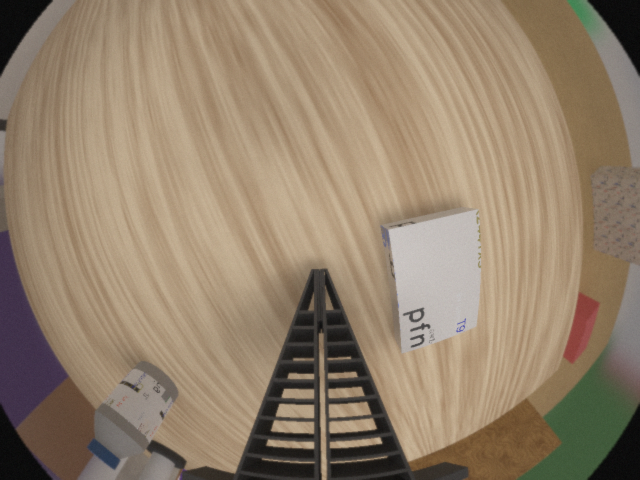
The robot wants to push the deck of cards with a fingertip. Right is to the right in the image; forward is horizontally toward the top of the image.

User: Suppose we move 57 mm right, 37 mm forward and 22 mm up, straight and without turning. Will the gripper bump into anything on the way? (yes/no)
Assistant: yes

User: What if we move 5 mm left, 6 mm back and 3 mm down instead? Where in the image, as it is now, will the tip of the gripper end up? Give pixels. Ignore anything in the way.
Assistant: (311, 285)

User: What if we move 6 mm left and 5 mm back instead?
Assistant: (309, 285)
